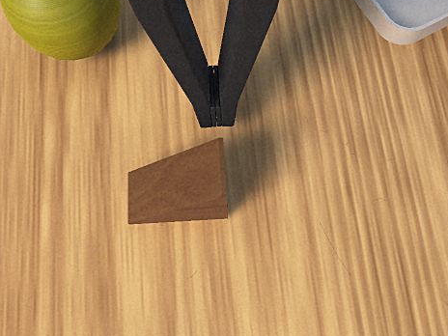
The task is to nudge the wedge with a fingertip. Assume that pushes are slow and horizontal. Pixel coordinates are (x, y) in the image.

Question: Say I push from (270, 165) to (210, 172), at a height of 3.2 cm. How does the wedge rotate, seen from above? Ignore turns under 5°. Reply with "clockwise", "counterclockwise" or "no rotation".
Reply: no rotation
